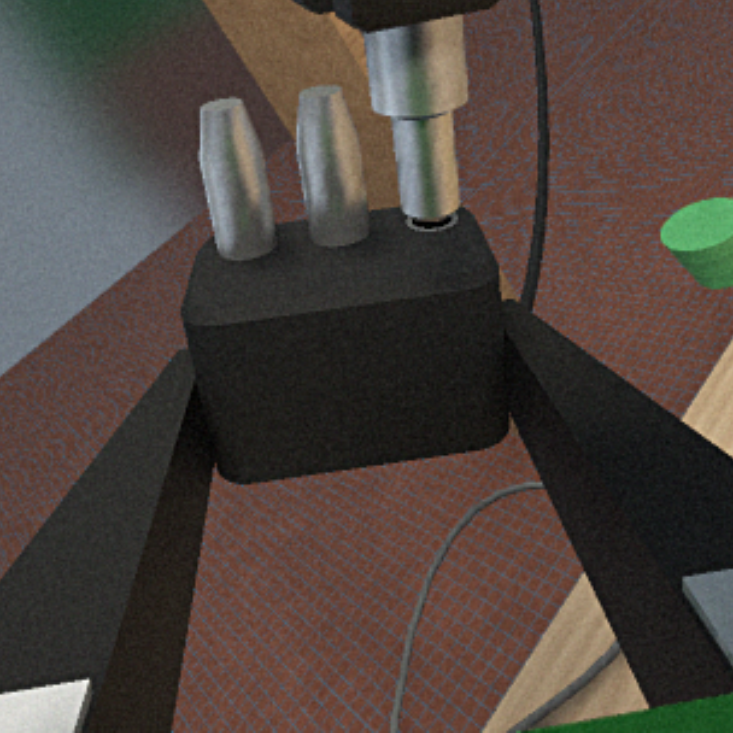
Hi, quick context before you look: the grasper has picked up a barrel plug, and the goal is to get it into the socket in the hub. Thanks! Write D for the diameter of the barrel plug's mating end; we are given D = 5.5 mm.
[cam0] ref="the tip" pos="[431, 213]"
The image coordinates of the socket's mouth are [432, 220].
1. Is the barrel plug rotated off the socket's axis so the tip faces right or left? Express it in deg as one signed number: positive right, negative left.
0
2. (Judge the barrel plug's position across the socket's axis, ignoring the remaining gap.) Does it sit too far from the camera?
No.
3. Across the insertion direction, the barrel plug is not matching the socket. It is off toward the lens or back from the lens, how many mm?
Toward the lens, 34 mm.
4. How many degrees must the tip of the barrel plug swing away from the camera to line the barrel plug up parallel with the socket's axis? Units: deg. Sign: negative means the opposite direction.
0
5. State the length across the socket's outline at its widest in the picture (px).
40 px
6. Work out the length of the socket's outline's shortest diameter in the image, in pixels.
17 px
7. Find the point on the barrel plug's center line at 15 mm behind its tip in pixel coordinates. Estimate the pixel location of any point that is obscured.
[415, 57]
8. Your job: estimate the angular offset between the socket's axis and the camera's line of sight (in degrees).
65°
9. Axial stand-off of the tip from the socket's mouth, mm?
17 mm
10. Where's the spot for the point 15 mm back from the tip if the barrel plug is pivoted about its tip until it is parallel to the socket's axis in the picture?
[415, 57]
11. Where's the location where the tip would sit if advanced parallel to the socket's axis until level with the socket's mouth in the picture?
[446, 365]
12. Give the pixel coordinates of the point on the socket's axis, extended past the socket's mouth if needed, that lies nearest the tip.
[420, 106]
